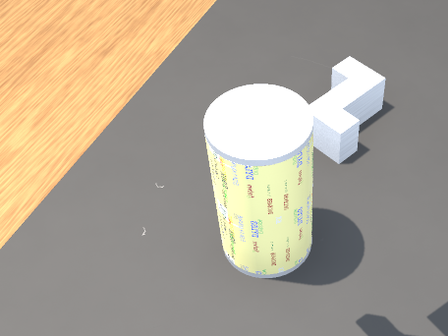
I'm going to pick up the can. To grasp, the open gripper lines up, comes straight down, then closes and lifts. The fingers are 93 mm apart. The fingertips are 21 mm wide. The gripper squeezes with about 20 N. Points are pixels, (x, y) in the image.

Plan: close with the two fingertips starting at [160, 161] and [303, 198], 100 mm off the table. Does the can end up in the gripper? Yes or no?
No
